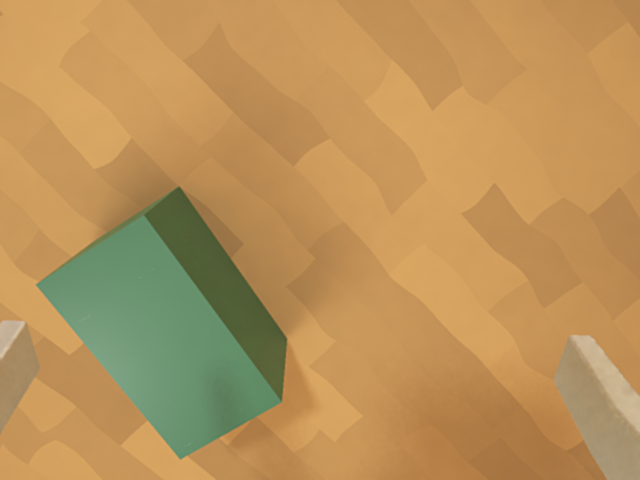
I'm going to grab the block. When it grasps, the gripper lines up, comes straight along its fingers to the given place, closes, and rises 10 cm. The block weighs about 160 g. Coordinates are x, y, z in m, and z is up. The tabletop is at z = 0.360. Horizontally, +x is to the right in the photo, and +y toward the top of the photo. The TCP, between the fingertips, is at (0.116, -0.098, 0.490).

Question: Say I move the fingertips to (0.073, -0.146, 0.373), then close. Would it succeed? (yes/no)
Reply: yes
